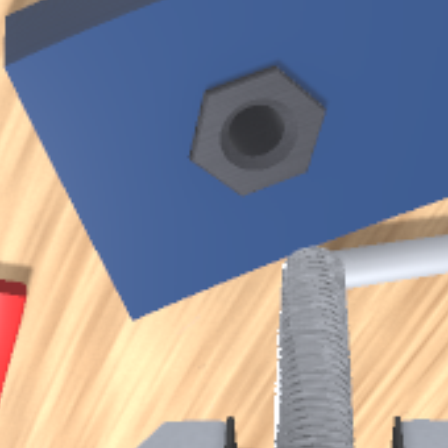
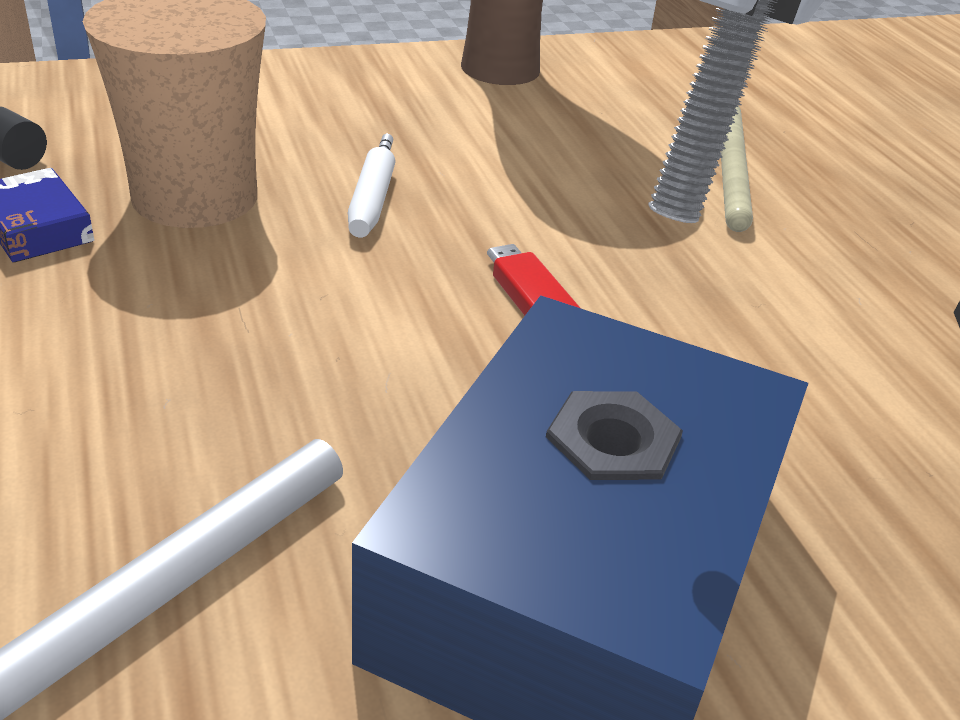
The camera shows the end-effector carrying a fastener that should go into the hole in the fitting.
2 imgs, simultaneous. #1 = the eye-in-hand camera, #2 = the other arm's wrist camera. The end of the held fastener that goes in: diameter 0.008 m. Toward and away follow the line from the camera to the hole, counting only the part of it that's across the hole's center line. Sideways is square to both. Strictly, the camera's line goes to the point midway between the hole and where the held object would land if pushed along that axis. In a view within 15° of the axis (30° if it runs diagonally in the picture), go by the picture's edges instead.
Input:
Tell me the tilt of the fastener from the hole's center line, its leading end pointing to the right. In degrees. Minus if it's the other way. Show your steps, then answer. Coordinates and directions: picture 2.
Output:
Leading end at (673, 213)
20 mm back along its center line: (720, 79)
If it were straight, that would be at (701, 85)
The difference has a component of 17.7 px to the right
At about 7.38 px/mm, that's 17.7 / 7.38 = 2.4 mm
Its rear end leans asin(2.4 / 20) = 7° that way, so its leading end points to the left
=> -7
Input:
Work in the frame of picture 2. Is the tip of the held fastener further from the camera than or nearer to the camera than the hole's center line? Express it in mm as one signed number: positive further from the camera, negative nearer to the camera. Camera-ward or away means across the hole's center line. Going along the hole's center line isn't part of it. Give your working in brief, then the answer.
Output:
Picture 2: leading end at (673, 213), hole at (615, 429)
Picture 1: leading end at (313, 271), hole at (259, 135)
Let g be the gap along the axis, d the offset away from picture 2's camera, and s the offset to the right in picture 2
s ≈ 1.5 mm
In picture 2 it looks 32.7 mm out along the axis: 0.75 g + 0.66 d = 32.7
In picture 1 it looks -3.5 mm across the axis (right is positive): -1.0 d + 0.05 s = -3.5
Solving: g = 40.5 mm, d = 3.6 mm
=> 3.6
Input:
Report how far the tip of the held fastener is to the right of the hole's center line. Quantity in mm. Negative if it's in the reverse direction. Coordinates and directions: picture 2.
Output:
1.5
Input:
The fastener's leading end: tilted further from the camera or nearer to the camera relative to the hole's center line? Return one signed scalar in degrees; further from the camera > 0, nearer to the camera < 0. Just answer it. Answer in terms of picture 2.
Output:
-16
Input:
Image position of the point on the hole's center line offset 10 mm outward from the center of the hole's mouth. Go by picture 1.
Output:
(276, 161)
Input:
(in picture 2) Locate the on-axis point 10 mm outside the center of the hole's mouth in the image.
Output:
(625, 383)
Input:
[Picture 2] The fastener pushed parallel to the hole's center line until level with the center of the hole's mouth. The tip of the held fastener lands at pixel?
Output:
(627, 417)
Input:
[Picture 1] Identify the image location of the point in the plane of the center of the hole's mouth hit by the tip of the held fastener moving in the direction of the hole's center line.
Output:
(236, 139)
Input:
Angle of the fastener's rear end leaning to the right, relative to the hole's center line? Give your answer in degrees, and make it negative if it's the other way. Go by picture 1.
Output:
-16
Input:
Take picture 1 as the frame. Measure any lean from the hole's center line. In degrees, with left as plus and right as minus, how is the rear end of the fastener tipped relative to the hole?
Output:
+16°
